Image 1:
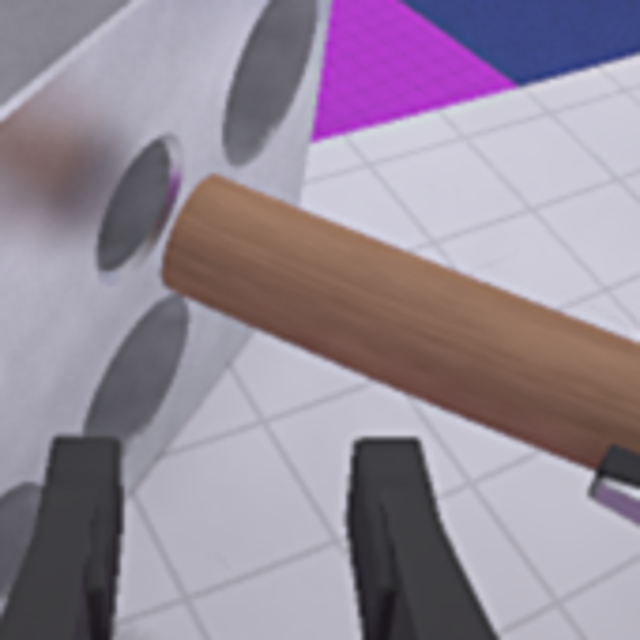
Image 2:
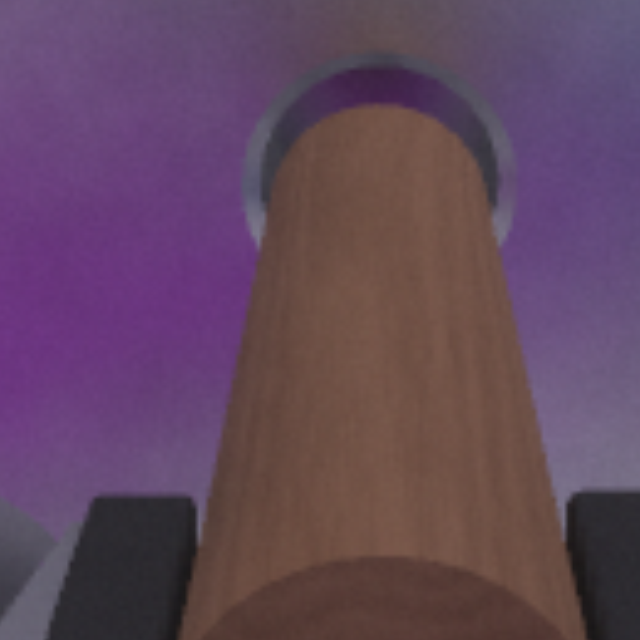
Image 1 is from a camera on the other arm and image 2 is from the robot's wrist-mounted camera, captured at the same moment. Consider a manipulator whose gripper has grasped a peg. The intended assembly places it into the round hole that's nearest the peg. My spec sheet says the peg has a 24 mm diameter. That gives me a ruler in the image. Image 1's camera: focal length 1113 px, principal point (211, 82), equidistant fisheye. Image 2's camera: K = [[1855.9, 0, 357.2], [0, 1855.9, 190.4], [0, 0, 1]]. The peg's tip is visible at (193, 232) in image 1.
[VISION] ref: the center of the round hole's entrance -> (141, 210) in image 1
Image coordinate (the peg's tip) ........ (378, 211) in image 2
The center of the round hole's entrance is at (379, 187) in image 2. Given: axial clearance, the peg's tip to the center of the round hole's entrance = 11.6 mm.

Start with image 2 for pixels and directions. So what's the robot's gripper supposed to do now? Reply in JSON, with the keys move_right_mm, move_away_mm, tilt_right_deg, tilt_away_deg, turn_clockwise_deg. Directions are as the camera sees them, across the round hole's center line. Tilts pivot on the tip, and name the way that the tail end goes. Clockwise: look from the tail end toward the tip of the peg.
{"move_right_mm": 0.1, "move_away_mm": 0.5, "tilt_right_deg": 0, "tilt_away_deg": 1, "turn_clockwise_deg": 0}
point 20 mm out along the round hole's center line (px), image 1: (231, 250)
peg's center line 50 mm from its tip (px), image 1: (436, 334)
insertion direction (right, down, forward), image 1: [-0.87, -0.34, 0.37]
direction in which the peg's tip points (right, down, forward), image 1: [-0.87, -0.33, 0.37]
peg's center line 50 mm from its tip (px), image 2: (380, 370)
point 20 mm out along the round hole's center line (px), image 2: (379, 237)
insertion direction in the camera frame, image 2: [0.01, -0.27, 0.96]
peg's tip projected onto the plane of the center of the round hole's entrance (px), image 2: (378, 183)
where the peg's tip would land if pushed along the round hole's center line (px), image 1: (141, 209)
